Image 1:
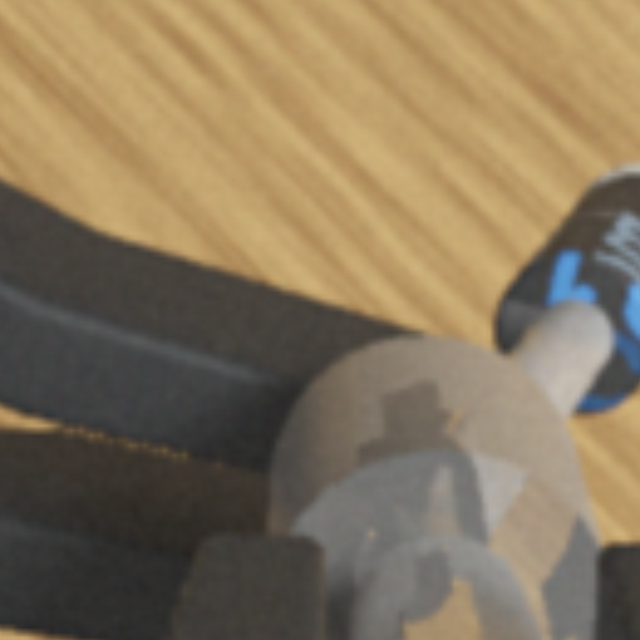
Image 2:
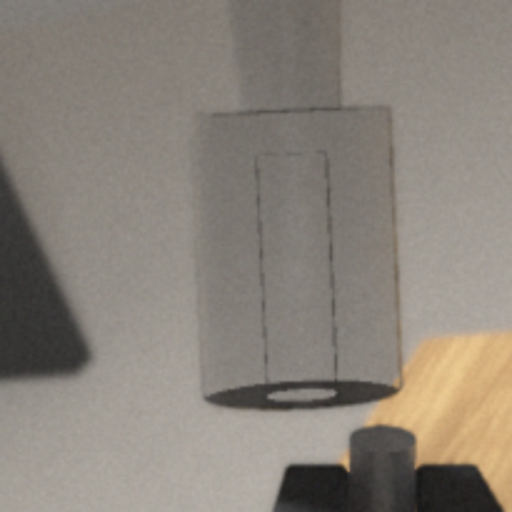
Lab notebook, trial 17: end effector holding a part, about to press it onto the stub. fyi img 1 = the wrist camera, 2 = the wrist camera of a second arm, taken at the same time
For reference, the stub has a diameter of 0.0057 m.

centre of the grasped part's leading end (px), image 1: (425, 484)
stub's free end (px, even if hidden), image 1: (402, 574)
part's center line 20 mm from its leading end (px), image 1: (438, 600)
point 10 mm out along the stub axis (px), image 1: (362, 630)
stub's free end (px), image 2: (382, 438)
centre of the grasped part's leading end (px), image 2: (302, 394)
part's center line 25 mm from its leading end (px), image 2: (288, 87)
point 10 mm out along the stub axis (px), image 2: (384, 323)
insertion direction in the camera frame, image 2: [0.00, 0.96, 0.29]
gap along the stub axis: 3.6 mm
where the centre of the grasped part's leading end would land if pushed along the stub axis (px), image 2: (302, 435)
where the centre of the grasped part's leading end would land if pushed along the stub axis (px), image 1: (438, 467)
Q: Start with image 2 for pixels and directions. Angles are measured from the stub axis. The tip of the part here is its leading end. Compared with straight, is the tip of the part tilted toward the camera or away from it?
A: The tip is tilted 13° toward the camera.
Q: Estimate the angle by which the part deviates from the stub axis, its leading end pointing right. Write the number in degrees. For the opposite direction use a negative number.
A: 3
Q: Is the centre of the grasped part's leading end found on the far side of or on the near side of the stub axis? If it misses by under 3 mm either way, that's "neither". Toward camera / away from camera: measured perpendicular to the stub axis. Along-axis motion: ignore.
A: neither
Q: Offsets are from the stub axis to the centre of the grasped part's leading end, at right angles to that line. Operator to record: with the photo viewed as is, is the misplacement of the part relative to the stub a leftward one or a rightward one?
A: Leftward
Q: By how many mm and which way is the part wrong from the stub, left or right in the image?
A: 6.6 mm left
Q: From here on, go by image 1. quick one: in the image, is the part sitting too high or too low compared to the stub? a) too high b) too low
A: a
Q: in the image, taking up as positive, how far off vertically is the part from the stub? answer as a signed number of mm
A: +6.3 mm
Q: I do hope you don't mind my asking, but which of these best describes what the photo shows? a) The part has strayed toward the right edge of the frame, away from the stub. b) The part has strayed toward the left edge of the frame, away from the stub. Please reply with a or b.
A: a
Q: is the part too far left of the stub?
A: no
